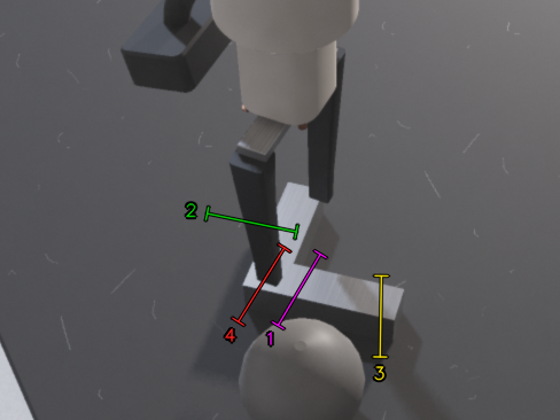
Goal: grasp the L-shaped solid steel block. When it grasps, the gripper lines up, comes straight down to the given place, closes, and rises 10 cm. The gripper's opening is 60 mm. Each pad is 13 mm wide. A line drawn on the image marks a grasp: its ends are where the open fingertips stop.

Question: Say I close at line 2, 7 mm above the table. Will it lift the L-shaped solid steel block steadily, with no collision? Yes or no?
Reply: No
